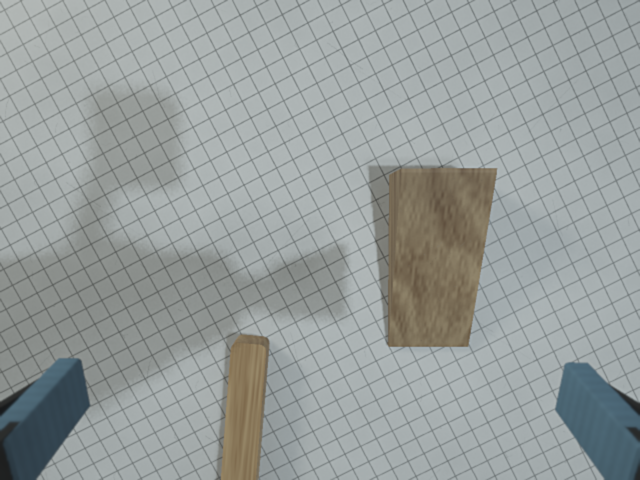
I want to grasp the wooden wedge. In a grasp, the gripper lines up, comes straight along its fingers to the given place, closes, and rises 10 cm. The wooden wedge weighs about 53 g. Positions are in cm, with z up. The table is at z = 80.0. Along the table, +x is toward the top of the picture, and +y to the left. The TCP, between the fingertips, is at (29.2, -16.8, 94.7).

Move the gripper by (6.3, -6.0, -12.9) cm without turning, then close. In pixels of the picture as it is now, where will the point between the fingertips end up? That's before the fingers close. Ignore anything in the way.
(440, 163)

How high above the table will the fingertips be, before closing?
1.7 cm

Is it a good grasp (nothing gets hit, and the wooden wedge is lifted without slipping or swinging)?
Yes.
